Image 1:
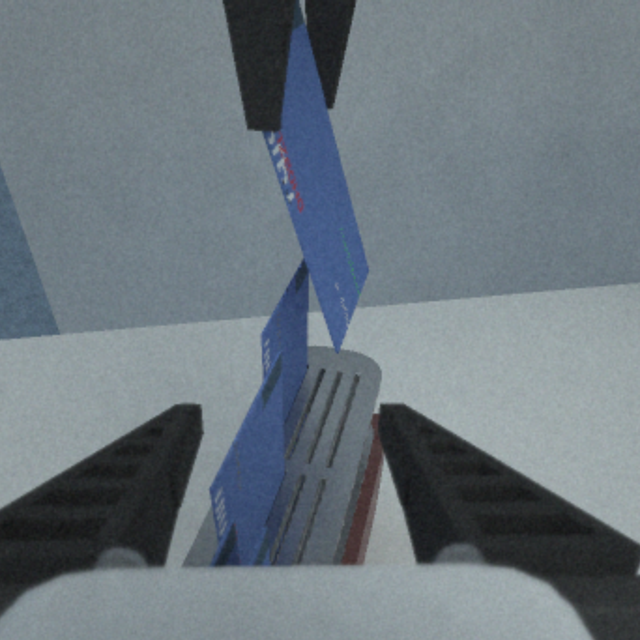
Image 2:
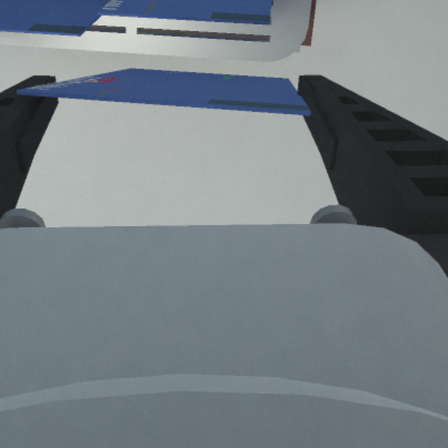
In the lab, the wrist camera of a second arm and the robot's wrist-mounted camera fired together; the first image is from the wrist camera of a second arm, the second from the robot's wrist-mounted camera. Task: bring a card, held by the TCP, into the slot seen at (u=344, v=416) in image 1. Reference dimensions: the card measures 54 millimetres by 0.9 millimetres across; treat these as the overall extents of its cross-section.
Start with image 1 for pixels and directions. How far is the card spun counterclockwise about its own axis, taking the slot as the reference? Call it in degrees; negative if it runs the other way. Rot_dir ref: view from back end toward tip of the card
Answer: 0

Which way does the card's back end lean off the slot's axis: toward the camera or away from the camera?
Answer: Away

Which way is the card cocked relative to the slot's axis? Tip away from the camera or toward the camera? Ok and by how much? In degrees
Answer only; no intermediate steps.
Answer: Toward, 3°

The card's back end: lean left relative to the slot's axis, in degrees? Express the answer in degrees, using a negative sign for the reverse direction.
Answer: 19

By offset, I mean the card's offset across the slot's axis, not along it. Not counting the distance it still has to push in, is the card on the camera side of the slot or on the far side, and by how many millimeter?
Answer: On the far side, 7.7 mm.

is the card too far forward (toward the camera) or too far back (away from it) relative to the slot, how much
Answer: too far back, 7.7 mm
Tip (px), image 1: (354, 308)
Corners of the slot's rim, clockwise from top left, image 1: (355, 374), (359, 374), (331, 465), (326, 464)
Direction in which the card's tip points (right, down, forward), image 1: [0.30, 0.72, 0.62]
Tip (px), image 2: (208, 74)
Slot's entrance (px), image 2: (202, 34)
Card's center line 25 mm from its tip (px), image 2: (199, 79)
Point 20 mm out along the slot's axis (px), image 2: (195, 51)
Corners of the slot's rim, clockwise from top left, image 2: (139, 29), (267, 36), (267, 40), (139, 33)
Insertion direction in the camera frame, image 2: [0.14, -0.46, 0.88]
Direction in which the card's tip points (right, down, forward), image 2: [0.12, -0.14, 0.98]
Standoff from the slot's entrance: 43.3 mm
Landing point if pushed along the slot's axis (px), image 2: (220, 34)
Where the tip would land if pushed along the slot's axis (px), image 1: (346, 403)

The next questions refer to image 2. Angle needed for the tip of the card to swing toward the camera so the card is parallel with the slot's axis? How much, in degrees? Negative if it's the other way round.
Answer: 19
